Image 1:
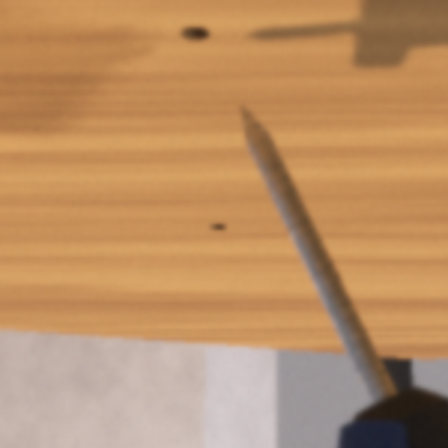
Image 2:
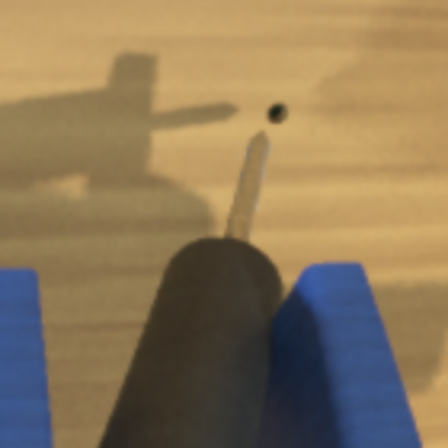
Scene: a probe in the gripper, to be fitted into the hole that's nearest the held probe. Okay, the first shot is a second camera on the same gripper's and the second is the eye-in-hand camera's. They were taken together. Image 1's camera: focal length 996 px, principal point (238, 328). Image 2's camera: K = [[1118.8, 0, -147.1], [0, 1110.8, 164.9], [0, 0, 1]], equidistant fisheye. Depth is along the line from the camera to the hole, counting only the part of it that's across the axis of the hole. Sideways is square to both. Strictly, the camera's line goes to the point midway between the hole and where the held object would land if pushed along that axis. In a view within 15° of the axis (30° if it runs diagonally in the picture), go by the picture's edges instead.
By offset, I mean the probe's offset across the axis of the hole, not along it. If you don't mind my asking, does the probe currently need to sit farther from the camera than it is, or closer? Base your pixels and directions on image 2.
farther
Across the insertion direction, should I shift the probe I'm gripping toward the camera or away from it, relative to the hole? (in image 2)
I should shift it away from the camera.
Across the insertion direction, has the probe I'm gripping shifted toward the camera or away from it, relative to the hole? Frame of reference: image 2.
It has shifted toward the camera.
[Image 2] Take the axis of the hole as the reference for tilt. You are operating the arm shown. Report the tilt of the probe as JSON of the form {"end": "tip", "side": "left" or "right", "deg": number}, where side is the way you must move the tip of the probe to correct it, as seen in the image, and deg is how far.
{"end": "tip", "side": "left", "deg": 18.4}
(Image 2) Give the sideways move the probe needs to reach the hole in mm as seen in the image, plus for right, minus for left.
+2.3 mm
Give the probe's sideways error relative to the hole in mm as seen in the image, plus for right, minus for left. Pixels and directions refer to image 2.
-2.3 mm
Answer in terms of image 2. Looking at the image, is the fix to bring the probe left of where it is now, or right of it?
The fix is to bring it right.
